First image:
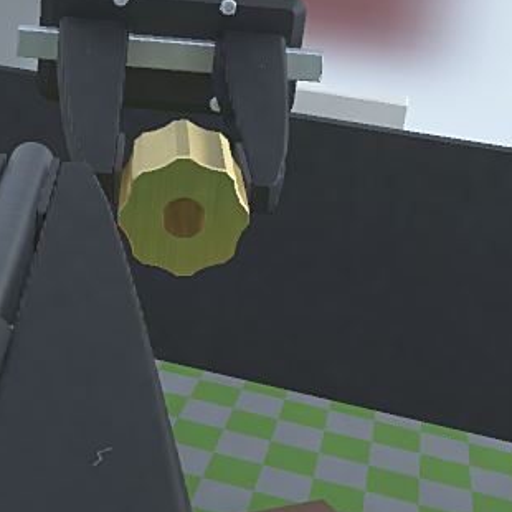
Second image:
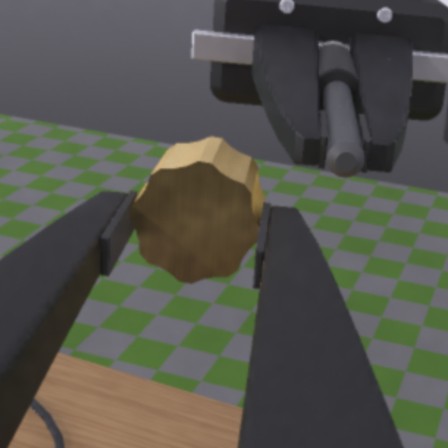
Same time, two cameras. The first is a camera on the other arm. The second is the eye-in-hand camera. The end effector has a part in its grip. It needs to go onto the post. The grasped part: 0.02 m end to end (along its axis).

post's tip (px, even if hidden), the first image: [33, 159]
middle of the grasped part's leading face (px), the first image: [183, 218]
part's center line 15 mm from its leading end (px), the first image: [181, 186]
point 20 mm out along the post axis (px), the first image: [45, 126]
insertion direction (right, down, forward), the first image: [-0.01, 0.31, -0.95]
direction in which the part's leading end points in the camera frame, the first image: [-0.01, 0.35, -0.94]
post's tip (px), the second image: [345, 162]
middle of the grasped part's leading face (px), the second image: [207, 192]
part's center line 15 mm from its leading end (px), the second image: [198, 215]
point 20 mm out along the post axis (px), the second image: [350, 192]
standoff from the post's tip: 0.6 mm
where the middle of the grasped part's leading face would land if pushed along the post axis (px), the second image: [208, 192]
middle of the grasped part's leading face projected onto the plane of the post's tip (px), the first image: [183, 219]
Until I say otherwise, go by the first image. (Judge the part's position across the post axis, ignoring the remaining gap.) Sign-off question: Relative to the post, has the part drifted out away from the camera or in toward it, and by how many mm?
Out away from the camera, 8.1 mm
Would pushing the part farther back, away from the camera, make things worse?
Yes
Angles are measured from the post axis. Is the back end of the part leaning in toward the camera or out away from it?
toward
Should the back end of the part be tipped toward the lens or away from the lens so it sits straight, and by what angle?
Away from the lens, 2°
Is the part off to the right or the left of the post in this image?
The right
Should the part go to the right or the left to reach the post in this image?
The left
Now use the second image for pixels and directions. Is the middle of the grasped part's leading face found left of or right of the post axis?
left
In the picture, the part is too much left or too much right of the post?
Too much left
